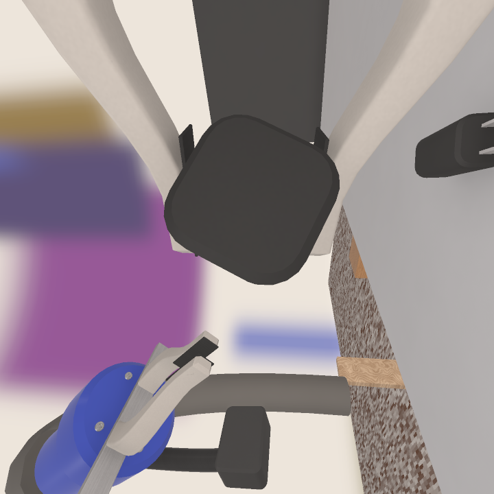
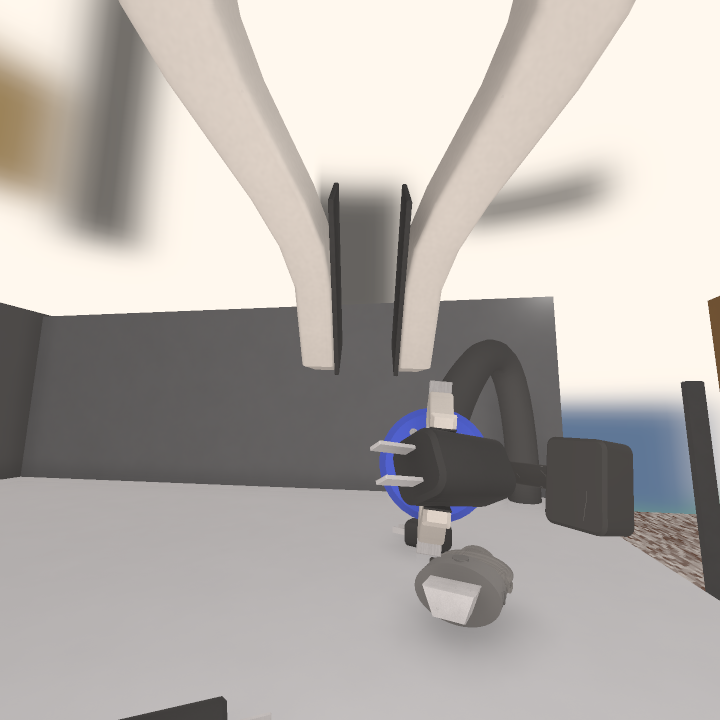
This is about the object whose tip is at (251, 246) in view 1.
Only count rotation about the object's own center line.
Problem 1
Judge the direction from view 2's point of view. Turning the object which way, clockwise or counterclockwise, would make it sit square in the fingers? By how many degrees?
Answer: 26° clockwise

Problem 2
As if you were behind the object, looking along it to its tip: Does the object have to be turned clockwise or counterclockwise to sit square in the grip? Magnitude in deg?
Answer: 26° counterclockwise

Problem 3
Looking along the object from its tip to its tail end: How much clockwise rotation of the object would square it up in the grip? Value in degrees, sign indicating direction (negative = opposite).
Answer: +26
